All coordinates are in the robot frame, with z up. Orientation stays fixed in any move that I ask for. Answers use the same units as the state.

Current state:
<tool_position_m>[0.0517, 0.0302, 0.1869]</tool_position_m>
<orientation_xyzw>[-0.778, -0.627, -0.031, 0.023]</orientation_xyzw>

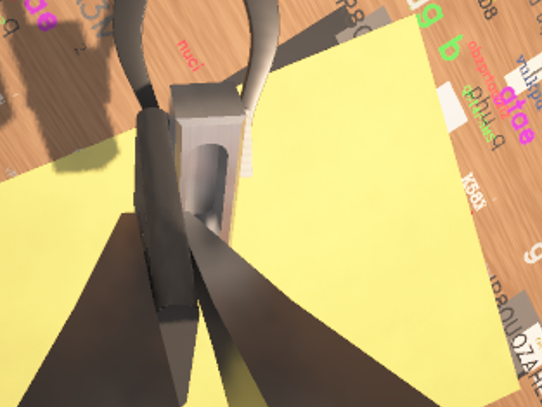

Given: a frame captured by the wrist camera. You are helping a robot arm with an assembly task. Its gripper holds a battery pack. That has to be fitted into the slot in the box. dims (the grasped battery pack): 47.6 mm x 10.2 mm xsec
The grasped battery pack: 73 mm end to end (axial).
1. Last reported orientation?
[-0.778, -0.627, -0.031, 0.023]
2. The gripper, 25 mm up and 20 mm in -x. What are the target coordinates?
[0.0317, 0.0302, 0.2119]
